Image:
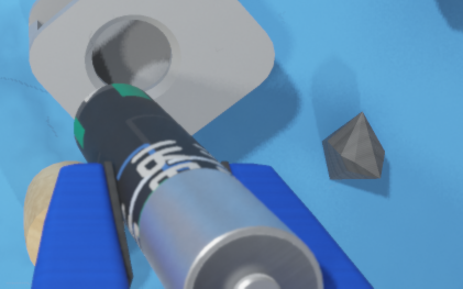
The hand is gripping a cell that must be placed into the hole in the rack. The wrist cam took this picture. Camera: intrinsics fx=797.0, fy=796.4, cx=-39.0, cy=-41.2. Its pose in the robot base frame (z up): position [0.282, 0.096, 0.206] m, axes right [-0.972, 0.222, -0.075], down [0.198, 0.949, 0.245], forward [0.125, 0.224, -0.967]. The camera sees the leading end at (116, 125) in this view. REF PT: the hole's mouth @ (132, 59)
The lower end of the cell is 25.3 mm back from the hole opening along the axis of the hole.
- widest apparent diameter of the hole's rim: 81 px
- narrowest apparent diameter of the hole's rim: 74 px
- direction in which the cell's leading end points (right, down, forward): [-0.07, -0.12, 0.99]
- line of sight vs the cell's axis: 24 deg
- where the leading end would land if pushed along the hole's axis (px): (104, 78)

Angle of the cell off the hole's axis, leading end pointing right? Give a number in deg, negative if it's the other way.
-10

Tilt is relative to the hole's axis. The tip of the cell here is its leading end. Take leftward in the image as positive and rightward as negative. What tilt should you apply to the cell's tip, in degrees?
-10°

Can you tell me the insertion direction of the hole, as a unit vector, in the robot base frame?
[0.00, 0.00, -1.00]

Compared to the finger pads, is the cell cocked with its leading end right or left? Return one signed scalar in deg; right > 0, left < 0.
-3

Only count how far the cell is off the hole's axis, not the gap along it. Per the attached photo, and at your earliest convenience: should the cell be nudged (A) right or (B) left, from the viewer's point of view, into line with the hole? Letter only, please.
A

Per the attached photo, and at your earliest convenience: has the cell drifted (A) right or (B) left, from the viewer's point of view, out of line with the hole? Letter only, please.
B

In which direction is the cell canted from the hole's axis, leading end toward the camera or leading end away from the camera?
away

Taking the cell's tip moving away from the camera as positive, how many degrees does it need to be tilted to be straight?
-4°

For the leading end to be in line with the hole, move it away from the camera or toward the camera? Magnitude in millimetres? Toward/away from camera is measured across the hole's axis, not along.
toward, 2.5 mm

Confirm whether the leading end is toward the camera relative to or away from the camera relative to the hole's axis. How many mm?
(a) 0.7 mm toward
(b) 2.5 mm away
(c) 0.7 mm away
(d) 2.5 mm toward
b

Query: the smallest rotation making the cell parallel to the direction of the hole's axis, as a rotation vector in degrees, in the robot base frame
[-5, 10, 0]

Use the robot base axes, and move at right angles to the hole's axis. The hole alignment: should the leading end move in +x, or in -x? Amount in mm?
-x, 7.3 mm
